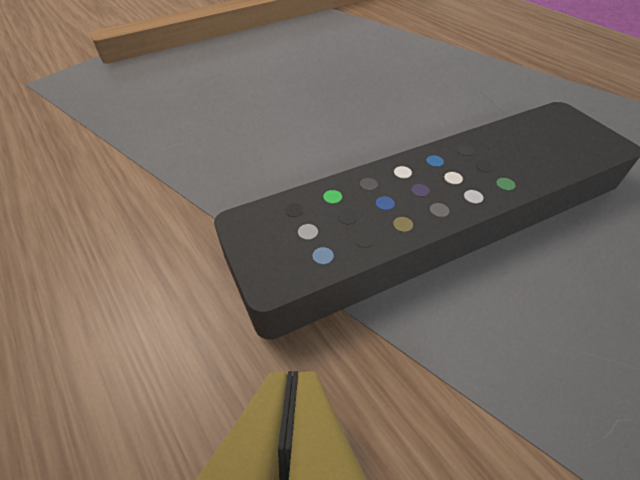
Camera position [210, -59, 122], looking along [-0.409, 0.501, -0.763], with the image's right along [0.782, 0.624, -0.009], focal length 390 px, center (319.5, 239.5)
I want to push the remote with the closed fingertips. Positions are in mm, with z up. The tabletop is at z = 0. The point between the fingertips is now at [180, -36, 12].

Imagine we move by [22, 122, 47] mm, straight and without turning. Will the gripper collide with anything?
No
